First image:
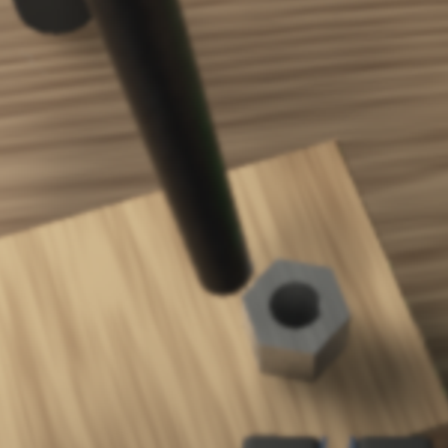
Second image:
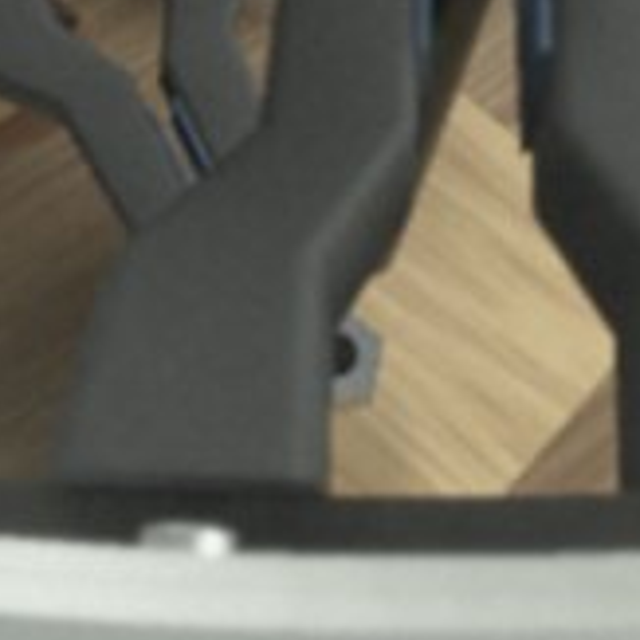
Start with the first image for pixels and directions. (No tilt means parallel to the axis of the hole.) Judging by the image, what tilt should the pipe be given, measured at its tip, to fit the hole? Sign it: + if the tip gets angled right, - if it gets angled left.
-5.3°
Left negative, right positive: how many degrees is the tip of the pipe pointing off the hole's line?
5.3°
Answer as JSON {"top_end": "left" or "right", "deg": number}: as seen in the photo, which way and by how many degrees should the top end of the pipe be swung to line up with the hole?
{"top_end": "right", "deg": 5.3}
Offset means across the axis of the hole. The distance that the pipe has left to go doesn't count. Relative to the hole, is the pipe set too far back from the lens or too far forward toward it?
Too far forward toward the lens, 5 mm.
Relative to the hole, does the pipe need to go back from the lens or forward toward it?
Back from the lens, 5 mm.
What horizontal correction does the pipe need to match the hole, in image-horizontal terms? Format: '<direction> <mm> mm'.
right 8 mm
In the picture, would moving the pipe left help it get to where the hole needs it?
No
